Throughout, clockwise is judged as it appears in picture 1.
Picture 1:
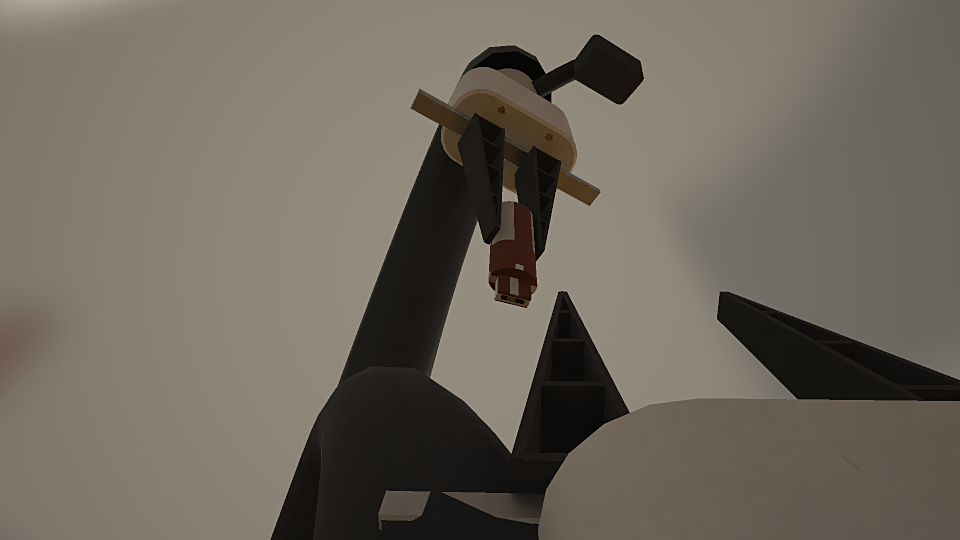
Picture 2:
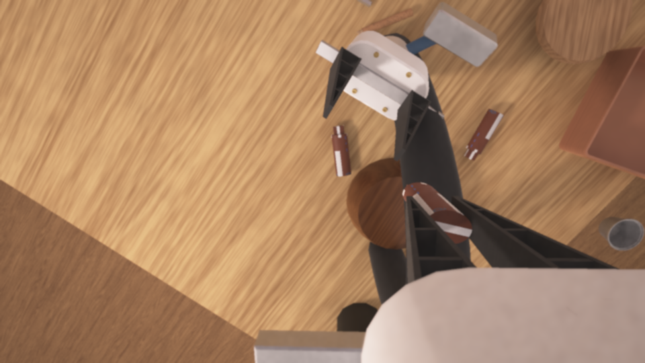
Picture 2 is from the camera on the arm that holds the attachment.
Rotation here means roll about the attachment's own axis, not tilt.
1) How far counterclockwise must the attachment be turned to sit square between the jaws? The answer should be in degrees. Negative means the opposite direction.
-13.5

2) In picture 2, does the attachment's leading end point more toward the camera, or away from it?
Away
